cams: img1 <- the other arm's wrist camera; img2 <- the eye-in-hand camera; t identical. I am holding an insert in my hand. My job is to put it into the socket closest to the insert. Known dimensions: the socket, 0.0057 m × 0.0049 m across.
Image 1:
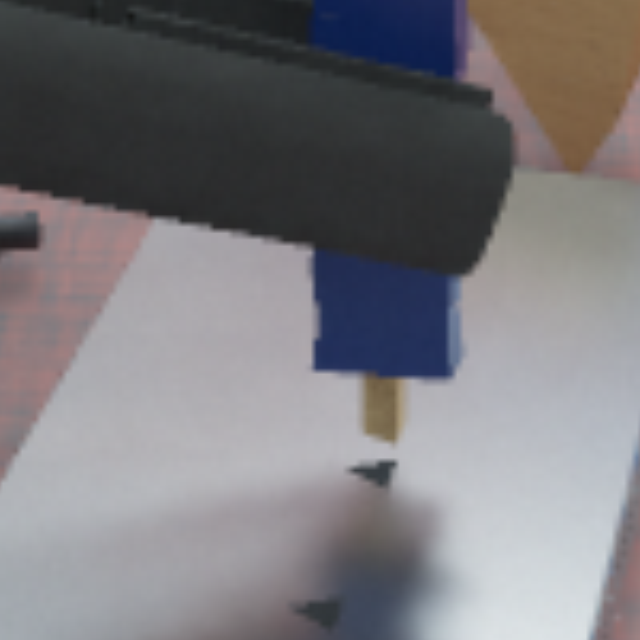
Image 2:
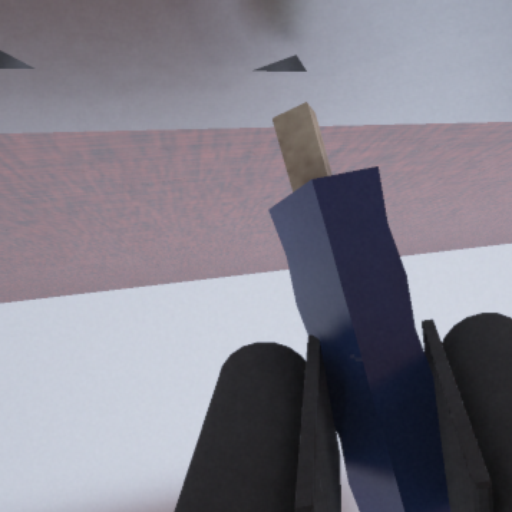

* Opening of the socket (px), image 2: (284, 66)
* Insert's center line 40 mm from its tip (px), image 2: (405, 497)
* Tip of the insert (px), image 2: (297, 110)
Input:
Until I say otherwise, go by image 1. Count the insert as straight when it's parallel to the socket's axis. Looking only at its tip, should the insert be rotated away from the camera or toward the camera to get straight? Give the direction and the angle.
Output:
Away from the camera, 8°
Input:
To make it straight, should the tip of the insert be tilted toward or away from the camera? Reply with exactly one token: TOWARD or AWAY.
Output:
AWAY
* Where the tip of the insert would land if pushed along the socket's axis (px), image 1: (386, 467)
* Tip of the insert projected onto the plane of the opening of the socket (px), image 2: (292, 68)
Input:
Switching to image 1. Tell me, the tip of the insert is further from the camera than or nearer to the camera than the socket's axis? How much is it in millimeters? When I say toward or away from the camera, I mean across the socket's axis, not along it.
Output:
Further, 0.8 mm
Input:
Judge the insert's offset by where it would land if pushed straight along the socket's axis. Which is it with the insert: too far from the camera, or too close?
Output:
Too far from the camera, 0.8 mm.
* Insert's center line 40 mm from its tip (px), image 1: (390, 21)
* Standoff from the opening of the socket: 3.7 mm
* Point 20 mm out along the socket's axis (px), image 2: (316, 282)
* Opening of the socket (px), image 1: (376, 472)
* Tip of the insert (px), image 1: (387, 435)
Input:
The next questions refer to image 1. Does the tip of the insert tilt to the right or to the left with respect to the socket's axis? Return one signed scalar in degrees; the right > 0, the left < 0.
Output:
2
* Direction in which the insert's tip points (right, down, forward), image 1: [0.02, 0.85, 0.52]
